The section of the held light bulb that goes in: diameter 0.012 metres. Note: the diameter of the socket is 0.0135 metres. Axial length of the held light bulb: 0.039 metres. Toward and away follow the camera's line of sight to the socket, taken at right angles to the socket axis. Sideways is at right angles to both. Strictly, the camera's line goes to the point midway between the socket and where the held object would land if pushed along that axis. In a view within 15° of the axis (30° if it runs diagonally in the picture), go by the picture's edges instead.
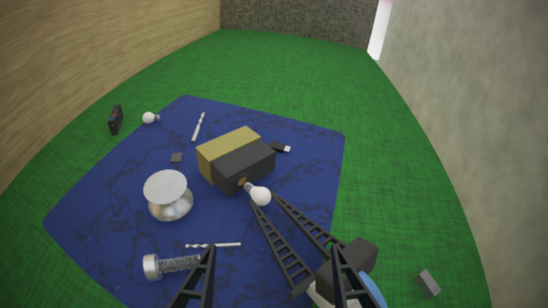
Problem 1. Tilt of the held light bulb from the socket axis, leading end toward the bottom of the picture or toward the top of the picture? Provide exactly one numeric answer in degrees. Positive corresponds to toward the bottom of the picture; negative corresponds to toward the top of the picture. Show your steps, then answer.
Leading end at (246, 185)
30 mm back along its center line: (263, 197)
If it were straight, that would be at (261, 199)
The difference has a component of 2.9 px toward the top of the picture
At about 0.78 px/mm, that's 2.9 / 0.78 = 3.7 mm
Its back end leans asin(3.7 / 30) = 7° that way, so its leading end points toward the bottom of the picture
Final answer: 7
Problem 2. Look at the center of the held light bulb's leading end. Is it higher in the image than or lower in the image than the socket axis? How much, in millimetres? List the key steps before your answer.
Leading end at (246, 185), socket at (242, 181)
Gap along the axis ≈ 8.6 mm
Pushed straight in, it lands at (242, 181)
Its miss has a component of 0.5 px toward the bottom of the picture
Scale that way ≈ 0.74 px/mm
Offset = 0.5 / 0.74 = 0.7 mm
Final answer: Lower, 0.7 mm
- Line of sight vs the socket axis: 58 deg
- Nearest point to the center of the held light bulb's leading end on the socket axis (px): (246, 184)
